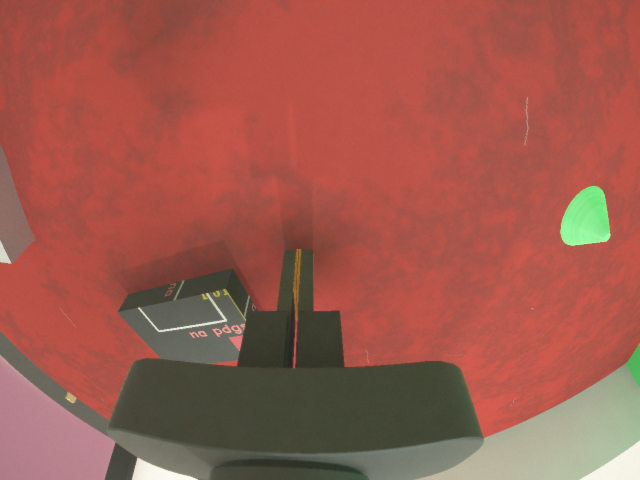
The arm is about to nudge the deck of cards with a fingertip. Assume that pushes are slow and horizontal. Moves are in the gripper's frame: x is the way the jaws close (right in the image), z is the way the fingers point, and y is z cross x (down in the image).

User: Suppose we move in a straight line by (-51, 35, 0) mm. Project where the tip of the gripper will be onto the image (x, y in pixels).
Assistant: (224, 305)

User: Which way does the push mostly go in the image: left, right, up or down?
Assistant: left

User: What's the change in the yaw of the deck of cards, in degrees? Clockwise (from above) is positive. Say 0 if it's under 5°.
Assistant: 0
